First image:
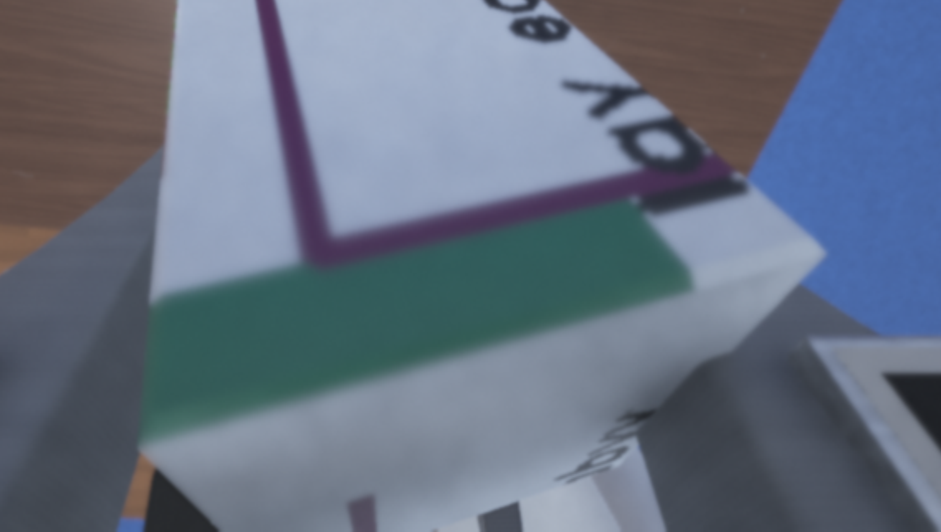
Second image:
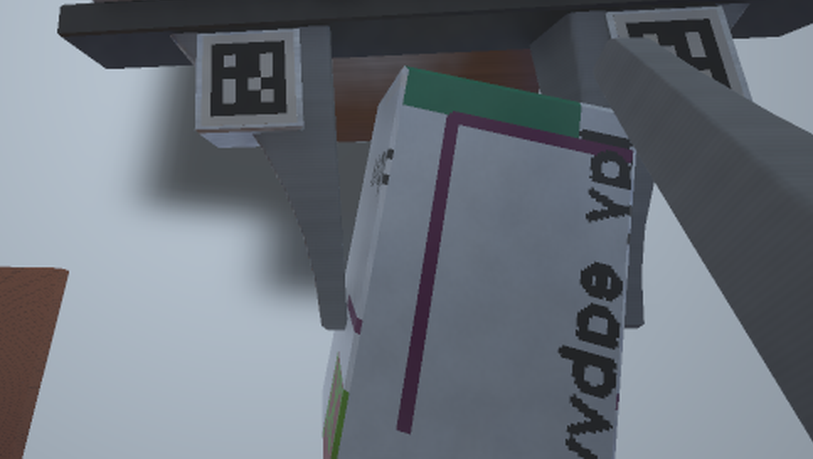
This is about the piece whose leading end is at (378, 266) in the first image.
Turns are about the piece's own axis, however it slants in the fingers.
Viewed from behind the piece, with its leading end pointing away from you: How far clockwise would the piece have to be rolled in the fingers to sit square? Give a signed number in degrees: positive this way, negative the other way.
+15
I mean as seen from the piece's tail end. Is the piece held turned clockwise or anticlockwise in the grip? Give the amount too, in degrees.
15° anticlockwise
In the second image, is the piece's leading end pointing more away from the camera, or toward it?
Toward
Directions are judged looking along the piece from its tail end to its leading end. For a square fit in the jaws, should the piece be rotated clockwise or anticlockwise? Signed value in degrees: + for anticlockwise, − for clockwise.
-15
